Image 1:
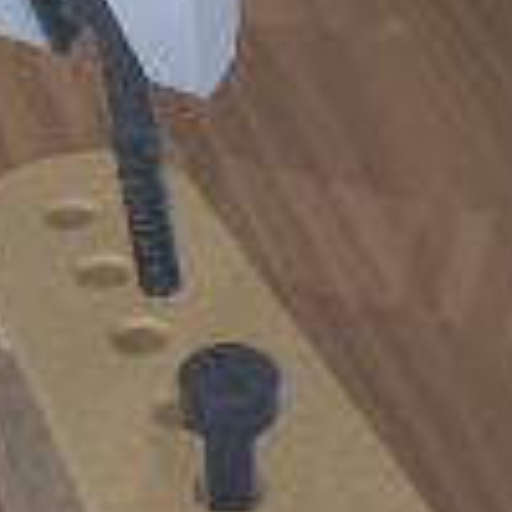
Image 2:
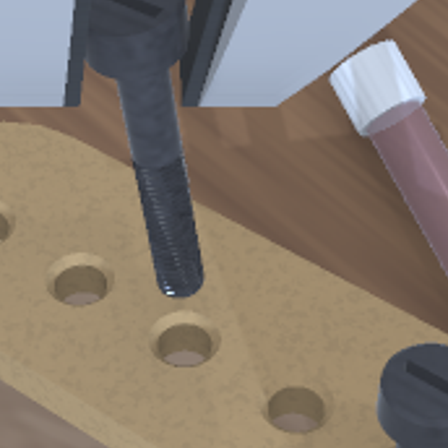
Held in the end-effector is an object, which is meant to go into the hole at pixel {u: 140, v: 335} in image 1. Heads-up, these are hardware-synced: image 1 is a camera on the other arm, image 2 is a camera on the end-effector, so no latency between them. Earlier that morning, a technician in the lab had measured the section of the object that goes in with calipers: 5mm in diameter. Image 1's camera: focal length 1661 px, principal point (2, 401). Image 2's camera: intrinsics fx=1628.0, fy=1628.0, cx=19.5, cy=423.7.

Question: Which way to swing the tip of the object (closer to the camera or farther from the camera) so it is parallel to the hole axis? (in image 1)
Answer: Farther

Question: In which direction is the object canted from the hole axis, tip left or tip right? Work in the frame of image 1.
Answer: Right

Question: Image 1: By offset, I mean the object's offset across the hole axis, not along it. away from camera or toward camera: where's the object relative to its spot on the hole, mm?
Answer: away from camera, 4.1 mm

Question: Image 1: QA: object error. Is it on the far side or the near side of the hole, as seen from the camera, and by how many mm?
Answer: Far side, 4.1 mm
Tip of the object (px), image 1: (161, 286)
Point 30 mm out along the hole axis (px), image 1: (125, 88)
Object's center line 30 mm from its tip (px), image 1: (117, 33)
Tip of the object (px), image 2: (181, 281)
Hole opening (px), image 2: (184, 339)
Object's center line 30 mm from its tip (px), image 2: (141, 66)
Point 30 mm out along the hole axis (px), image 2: (182, 125)
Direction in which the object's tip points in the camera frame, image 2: [0.20, 0.56, 0.80]
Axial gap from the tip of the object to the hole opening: 0.0035 m
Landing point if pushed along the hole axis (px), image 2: (181, 303)
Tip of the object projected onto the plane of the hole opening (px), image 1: (162, 312)
